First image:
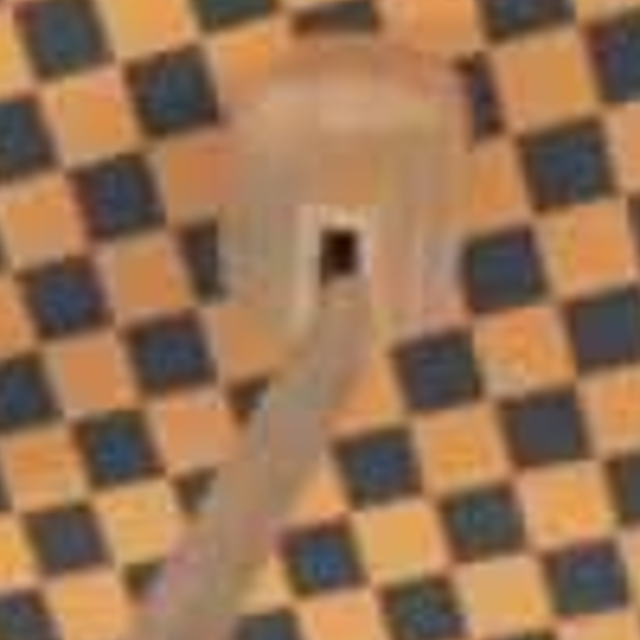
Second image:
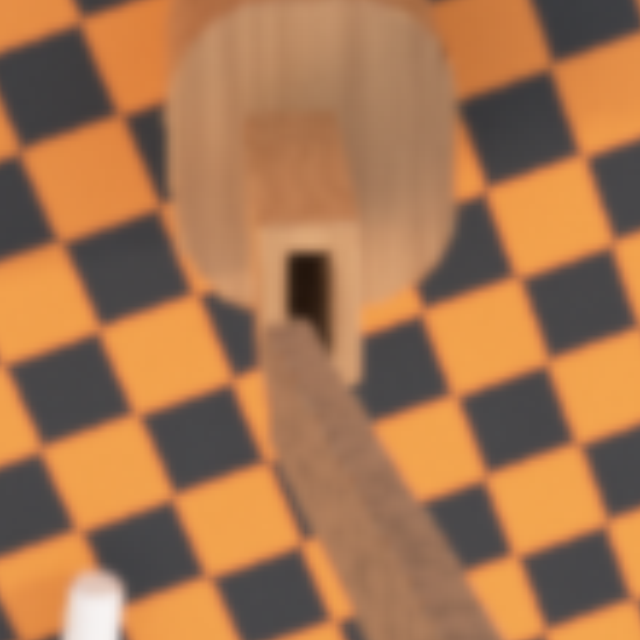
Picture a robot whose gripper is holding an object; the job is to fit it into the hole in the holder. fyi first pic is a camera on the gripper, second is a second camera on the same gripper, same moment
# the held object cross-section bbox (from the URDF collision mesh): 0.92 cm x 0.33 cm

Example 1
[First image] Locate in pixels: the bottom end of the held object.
[351, 323]
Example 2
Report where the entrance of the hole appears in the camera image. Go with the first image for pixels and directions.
[337, 277]
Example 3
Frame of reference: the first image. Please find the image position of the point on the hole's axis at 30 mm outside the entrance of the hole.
[304, 393]
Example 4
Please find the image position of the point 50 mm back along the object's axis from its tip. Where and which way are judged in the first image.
[189, 615]
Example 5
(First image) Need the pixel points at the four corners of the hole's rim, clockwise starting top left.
[319, 227], [359, 229], [354, 326], [315, 324]
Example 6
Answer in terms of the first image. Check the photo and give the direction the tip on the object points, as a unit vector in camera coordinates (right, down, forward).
[0.33, -0.48, 0.81]
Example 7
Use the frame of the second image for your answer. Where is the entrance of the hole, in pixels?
[310, 307]
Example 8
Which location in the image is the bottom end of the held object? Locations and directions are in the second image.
[288, 383]
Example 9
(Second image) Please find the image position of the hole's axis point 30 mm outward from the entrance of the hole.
[338, 502]
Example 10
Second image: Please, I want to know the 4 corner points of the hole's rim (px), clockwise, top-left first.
[284, 251], [332, 249], [335, 362], [287, 364]
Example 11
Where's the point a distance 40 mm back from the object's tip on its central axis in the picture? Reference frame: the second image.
[425, 628]
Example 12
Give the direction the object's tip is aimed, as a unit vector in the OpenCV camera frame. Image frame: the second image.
[-0.28, -0.25, 0.93]
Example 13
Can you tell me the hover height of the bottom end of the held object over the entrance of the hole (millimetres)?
12.5 mm
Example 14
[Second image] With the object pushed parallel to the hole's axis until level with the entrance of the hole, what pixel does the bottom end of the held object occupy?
[279, 309]
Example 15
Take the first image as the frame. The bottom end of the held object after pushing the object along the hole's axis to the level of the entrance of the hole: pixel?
[362, 278]
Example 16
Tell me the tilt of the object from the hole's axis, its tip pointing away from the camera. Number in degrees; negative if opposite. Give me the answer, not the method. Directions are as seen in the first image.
-7
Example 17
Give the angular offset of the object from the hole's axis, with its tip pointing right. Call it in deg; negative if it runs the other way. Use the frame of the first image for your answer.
7
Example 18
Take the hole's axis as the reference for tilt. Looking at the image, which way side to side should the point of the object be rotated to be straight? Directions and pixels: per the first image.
Left
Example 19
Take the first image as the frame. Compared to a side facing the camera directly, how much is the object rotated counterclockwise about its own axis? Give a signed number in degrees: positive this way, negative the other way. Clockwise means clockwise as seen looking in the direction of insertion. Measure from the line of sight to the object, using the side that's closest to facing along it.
24
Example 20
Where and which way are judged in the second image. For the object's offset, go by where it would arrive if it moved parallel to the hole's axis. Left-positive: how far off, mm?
2.3 mm
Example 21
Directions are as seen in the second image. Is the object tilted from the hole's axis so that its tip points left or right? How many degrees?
left, 9°
